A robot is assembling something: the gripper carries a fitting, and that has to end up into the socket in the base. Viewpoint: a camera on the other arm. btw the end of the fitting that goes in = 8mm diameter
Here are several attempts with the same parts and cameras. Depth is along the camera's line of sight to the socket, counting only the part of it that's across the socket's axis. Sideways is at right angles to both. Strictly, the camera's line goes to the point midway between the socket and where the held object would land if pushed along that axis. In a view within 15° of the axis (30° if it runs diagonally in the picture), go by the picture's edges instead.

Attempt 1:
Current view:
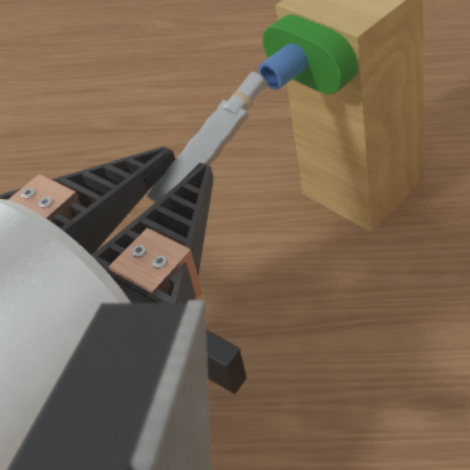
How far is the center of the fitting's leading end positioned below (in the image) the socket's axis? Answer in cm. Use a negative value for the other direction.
-0.2
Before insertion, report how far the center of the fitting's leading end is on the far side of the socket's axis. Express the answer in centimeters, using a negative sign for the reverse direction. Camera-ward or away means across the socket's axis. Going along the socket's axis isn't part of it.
-0.1
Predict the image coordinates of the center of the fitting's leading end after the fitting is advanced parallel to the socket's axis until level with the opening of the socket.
(268, 72)

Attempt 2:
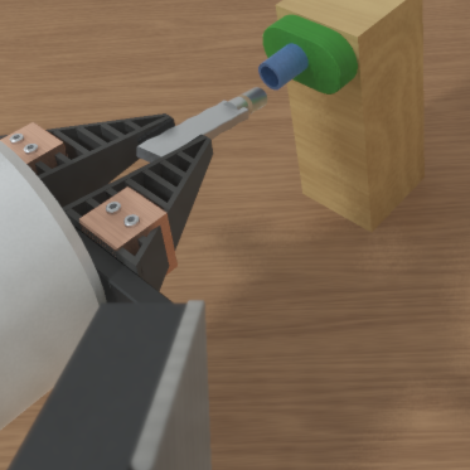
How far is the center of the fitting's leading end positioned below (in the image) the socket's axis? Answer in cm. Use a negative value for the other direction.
0.4
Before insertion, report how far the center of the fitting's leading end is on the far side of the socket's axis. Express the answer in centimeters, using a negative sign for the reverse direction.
0.4
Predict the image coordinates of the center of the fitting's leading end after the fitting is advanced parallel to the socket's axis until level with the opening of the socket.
(270, 88)

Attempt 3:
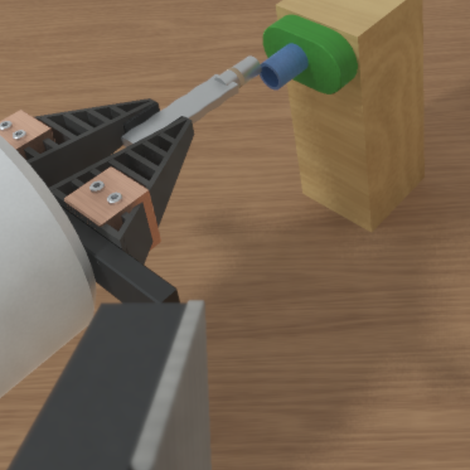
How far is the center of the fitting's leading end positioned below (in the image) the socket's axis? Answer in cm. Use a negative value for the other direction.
-0.7
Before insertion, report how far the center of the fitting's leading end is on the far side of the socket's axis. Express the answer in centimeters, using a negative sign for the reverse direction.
0.2
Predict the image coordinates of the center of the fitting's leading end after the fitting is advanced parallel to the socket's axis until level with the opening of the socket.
(256, 63)

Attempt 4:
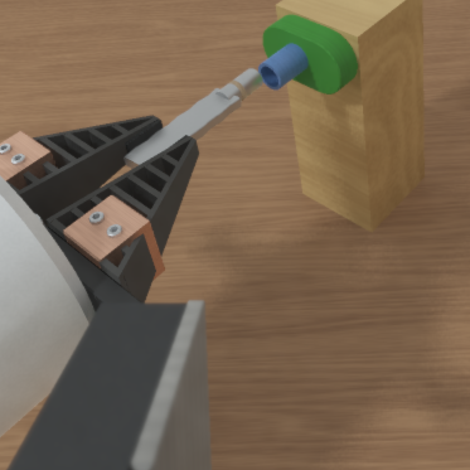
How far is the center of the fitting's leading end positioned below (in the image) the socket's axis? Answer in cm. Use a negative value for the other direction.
-0.3
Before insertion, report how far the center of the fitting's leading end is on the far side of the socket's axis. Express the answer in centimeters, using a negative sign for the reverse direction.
-0.2
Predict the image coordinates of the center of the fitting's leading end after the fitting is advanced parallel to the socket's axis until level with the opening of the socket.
(267, 68)

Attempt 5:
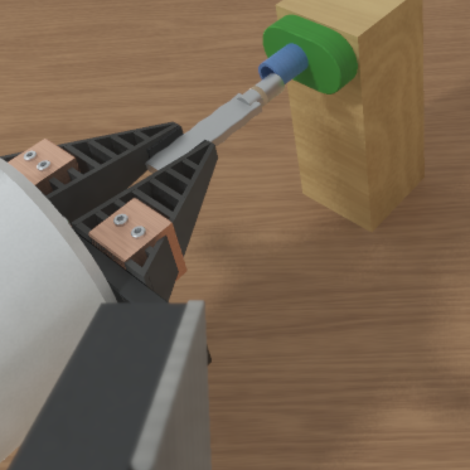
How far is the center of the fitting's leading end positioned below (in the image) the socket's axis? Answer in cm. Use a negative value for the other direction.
0.3
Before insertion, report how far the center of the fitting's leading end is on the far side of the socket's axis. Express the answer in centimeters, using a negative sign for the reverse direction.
-0.3
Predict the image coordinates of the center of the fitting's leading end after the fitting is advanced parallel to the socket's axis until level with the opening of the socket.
(278, 81)

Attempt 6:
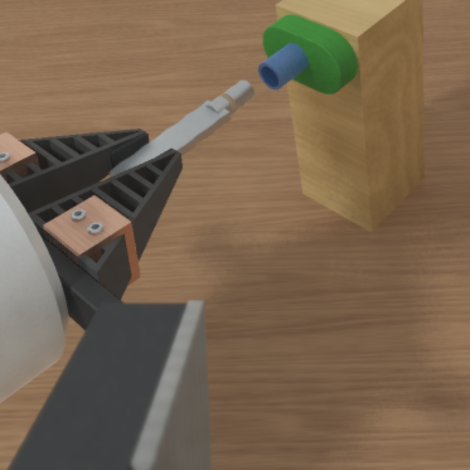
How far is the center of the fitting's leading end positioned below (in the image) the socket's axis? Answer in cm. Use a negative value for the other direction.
-0.1
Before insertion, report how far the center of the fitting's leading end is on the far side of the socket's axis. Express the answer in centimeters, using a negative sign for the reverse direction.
-0.1
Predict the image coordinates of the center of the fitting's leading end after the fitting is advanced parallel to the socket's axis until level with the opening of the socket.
(269, 73)

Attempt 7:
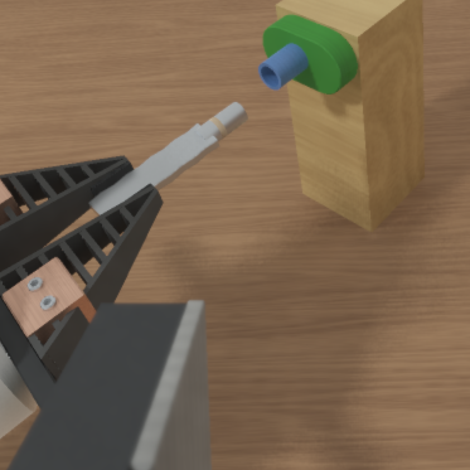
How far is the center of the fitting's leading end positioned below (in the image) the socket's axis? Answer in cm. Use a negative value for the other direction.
0.4
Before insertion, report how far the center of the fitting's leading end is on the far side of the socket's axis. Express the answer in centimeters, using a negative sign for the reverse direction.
-0.9
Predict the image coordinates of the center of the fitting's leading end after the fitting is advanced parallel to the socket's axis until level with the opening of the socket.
(286, 77)

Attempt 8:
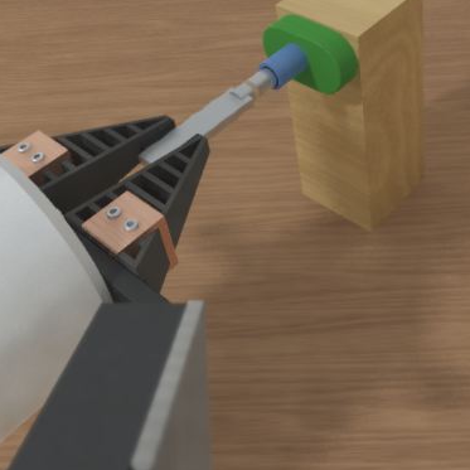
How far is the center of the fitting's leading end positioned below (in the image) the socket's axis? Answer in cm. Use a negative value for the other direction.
0.0
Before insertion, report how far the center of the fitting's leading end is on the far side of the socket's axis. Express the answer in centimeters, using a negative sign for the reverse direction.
0.0
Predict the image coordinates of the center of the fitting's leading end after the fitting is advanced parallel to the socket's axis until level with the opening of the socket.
(269, 76)
